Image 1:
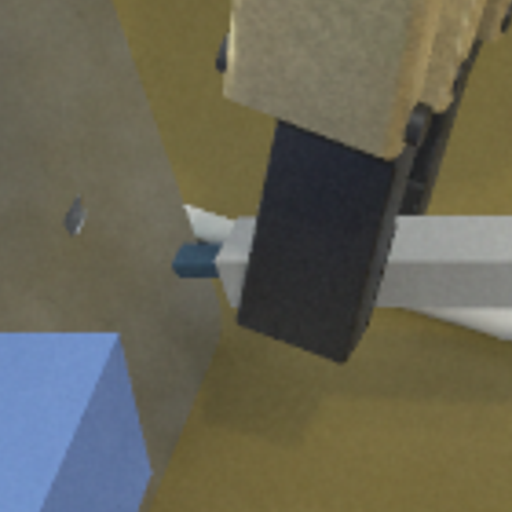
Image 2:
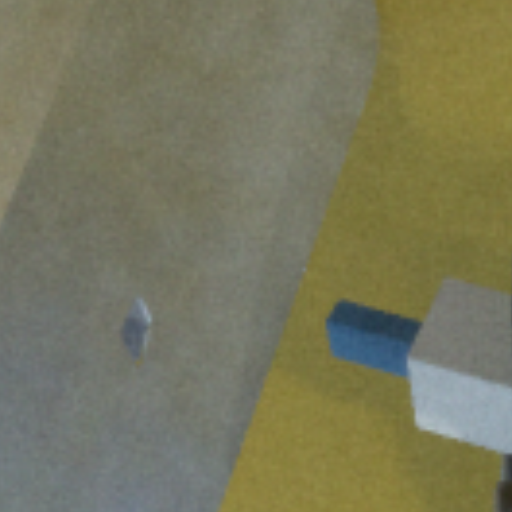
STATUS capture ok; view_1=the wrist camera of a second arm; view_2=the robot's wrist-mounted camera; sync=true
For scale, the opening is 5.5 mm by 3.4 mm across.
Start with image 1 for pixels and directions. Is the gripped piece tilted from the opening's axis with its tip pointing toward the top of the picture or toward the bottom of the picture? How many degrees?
Down, 3.4 degrees

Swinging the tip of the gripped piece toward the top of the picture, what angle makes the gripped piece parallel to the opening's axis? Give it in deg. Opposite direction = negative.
+3.4

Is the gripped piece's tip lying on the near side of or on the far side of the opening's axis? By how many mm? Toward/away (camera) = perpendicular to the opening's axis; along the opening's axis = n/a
Far side, 1.9 mm

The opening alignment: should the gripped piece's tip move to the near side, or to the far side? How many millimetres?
Near side, 1.9 mm

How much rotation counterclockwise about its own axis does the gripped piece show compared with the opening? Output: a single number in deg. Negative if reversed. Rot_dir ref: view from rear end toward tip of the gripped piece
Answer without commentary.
-6.7

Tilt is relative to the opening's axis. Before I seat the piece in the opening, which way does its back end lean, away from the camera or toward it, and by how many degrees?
Toward the camera, by 3.2 degrees.

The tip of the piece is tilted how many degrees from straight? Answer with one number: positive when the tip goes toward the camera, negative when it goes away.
-3.2°
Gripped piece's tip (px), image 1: (180, 261)
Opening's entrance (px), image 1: (76, 217)
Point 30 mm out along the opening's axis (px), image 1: (292, 230)
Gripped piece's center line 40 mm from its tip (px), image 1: (470, 261)
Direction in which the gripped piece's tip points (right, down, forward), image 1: [-0.98, -0.01, 0.19]
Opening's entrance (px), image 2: (137, 329)
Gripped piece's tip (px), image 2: (335, 325)
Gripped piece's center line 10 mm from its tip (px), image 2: (458, 360)
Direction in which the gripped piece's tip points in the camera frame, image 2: [-0.92, -0.28, 0.27]
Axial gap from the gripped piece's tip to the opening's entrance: 14.0 mm
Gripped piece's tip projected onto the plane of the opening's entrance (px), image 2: (165, 290)
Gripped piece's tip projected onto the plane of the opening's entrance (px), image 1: (81, 254)

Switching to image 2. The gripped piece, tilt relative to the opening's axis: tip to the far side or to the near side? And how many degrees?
Far side, 2.2 degrees

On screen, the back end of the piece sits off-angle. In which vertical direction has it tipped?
Down

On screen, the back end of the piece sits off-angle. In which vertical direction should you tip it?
Up
